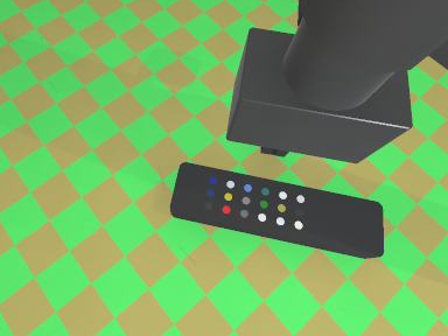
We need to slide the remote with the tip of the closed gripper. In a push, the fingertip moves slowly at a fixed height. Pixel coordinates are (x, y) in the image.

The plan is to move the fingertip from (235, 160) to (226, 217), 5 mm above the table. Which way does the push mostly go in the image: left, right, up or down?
down

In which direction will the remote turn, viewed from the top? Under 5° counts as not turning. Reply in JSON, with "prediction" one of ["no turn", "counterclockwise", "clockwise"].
{"prediction": "counterclockwise"}
